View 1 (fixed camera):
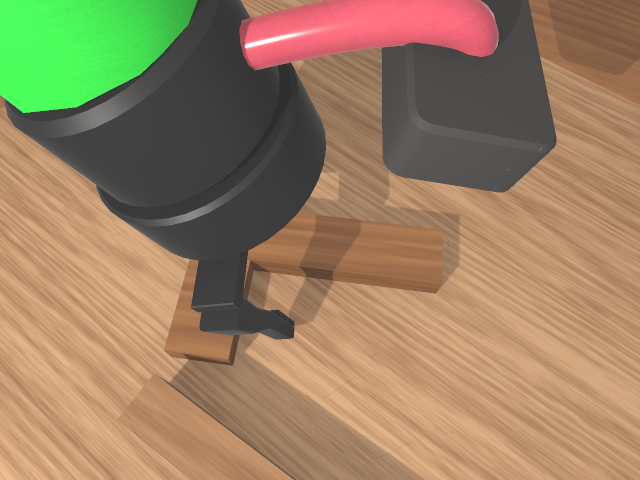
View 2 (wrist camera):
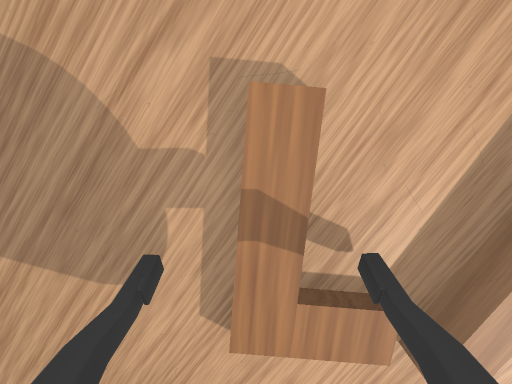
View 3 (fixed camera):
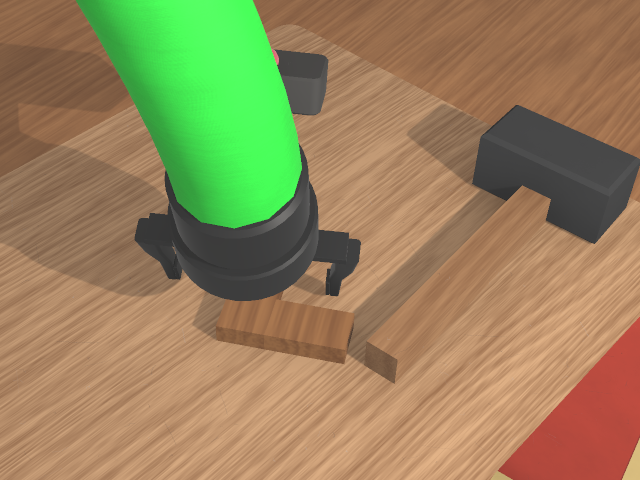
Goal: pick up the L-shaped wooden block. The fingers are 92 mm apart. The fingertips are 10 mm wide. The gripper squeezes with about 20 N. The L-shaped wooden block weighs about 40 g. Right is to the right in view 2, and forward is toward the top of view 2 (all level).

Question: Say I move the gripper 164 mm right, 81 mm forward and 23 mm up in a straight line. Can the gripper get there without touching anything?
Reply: No.
